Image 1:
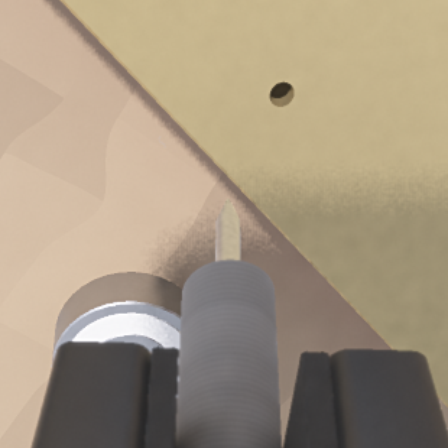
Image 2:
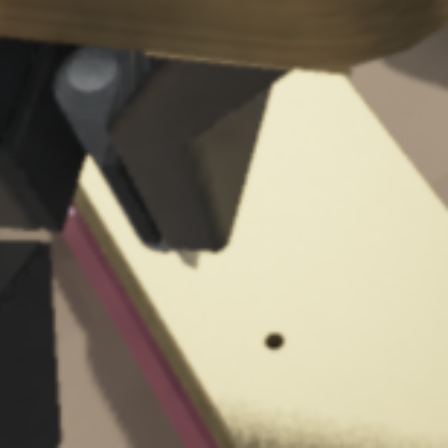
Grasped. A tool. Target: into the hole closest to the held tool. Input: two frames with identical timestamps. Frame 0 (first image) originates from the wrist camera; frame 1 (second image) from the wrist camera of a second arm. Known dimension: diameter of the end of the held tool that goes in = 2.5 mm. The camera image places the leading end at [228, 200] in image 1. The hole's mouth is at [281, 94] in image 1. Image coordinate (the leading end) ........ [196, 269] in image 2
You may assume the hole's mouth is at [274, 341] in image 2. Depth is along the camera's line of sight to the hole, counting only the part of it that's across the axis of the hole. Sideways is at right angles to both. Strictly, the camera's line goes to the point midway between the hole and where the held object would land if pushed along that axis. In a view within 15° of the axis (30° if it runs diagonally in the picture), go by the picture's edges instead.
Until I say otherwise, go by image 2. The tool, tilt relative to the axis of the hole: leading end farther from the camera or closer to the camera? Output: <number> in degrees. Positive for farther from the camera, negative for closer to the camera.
8

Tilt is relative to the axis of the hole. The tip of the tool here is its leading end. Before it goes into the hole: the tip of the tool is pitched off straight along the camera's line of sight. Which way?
Away from the lens
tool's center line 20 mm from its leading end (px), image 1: [228, 333]
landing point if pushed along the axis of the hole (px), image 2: [209, 353]
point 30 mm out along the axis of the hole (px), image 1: [322, 209]
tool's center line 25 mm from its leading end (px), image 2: [150, 181]
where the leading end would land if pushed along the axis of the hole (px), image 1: [213, 124]
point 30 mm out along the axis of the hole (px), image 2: [261, 214]
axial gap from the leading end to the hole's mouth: 20.7 mm

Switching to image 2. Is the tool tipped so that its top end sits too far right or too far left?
left

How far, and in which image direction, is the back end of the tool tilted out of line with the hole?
8° to the left

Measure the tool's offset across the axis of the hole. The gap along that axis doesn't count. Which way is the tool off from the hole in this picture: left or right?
left
